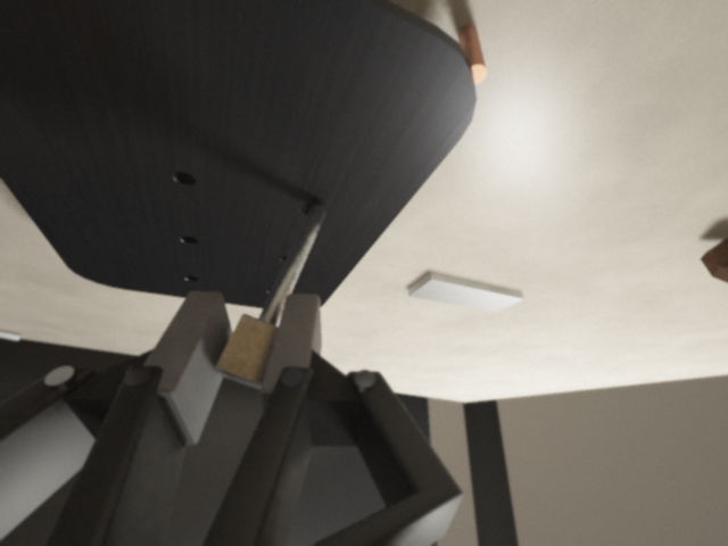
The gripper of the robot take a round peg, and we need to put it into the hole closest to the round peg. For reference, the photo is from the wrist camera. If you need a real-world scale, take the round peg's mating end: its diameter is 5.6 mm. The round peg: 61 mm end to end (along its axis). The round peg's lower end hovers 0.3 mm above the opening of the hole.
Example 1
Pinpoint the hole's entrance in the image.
(308, 210)

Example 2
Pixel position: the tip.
(320, 206)

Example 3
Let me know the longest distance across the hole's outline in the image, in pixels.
17 px

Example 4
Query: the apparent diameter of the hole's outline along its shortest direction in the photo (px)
10 px

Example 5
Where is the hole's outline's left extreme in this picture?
(299, 209)

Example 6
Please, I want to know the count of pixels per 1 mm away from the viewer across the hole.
1.7

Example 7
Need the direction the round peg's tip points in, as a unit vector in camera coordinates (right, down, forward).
[0.27, -0.84, 0.46]

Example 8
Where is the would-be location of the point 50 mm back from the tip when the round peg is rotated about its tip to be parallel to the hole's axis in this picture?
(307, 348)

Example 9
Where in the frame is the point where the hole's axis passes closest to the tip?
(307, 210)

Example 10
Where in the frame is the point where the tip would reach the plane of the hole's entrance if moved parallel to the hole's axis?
(320, 205)

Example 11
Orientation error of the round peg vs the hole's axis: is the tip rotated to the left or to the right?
right

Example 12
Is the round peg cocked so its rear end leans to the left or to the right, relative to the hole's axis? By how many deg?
left, 15.8°

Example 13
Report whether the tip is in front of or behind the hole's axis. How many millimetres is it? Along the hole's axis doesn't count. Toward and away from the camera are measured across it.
in front, 4 mm

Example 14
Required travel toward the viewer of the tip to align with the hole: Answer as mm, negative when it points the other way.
-4

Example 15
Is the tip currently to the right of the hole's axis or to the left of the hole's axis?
right

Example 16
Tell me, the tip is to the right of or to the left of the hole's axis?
right

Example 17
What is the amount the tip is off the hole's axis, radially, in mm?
6 mm
